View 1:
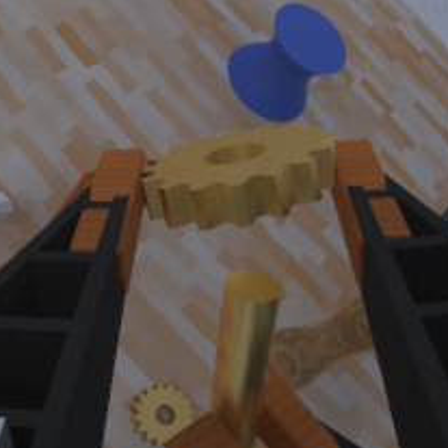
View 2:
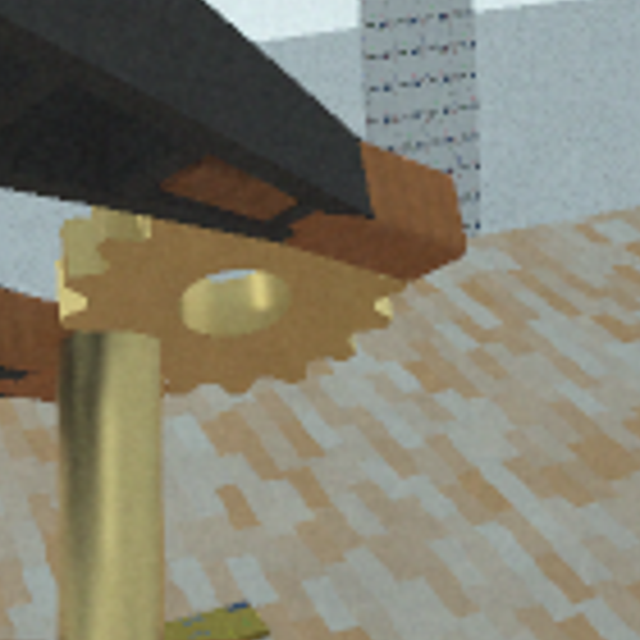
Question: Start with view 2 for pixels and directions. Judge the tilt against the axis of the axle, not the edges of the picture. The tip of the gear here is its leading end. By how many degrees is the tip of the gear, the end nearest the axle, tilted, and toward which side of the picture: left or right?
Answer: 5° to the right
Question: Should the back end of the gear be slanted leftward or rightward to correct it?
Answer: It should be slanted rightward.
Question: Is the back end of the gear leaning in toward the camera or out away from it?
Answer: away
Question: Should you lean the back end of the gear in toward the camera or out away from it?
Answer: toward
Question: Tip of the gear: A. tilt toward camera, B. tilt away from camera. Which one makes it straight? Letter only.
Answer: B
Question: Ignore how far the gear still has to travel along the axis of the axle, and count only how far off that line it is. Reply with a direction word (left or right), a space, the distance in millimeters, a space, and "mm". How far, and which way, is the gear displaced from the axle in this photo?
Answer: right 12 mm
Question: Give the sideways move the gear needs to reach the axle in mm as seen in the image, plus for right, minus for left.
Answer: -12 mm
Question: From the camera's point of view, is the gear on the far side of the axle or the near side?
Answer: The far side
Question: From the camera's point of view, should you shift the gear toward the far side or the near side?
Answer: The near side
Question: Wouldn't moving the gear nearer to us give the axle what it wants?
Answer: Yes
